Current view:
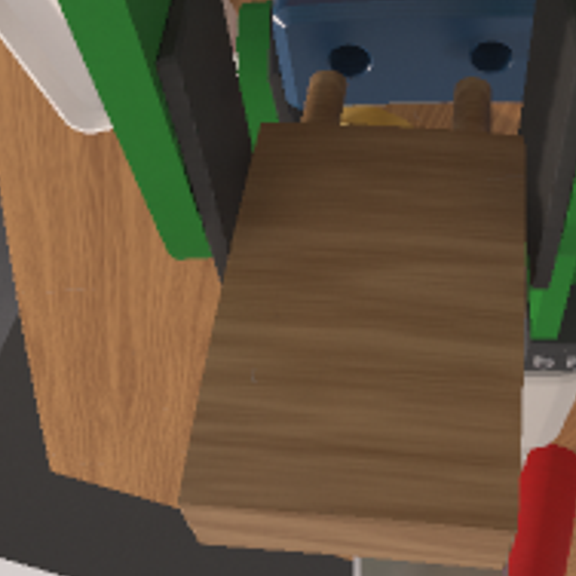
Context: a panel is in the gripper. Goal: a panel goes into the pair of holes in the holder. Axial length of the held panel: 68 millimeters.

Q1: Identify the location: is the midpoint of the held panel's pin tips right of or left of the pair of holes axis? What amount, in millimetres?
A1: Left, 2.9 mm
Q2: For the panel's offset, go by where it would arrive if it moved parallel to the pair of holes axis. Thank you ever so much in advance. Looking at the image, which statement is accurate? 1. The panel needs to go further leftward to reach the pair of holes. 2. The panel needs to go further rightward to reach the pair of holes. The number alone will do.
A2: 2
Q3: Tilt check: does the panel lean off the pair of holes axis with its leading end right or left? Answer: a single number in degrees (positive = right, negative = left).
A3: 6
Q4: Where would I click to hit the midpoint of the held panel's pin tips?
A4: (401, 83)
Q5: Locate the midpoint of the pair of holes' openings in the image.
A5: (420, 59)
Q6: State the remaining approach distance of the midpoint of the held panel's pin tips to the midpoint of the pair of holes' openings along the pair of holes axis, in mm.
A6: 4.8 mm
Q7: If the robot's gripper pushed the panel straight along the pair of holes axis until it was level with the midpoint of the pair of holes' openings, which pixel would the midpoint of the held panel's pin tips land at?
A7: (399, 63)
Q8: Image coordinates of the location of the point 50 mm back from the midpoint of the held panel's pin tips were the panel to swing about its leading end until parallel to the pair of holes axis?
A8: (413, 384)
